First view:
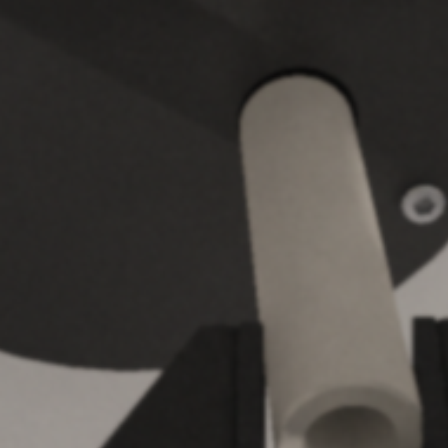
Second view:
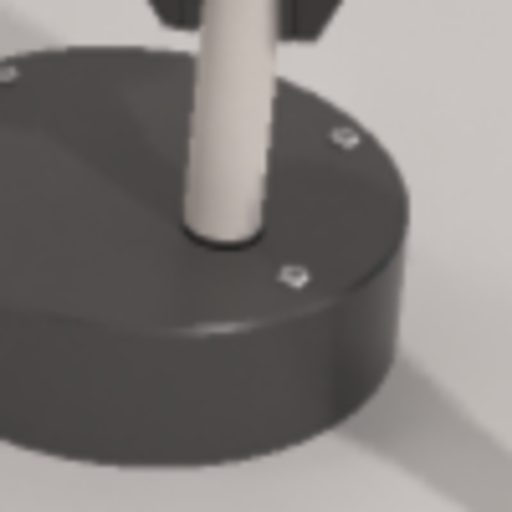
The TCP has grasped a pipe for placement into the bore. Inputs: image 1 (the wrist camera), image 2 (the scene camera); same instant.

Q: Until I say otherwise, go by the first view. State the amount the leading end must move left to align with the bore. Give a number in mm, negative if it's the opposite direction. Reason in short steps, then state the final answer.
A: Leading end at (295, 126), bore at (297, 120)
Gap along the axis ≈ 1.5 mm
Pushed straight in, it lands at (294, 119)
Its miss has a component of 2.5 px left
Scale that way ≈ 8.41 px/mm
Offset = 2.5 / 8.41 = 0.3 mm
Answer: -0.3
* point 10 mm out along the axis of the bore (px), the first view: (305, 168)
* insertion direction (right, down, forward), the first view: [-0.06, -0.36, 0.93]
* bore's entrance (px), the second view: (222, 228)
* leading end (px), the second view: (221, 219)
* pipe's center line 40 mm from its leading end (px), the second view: (242, 8)
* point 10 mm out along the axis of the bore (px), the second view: (227, 176)
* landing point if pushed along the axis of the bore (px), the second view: (221, 227)
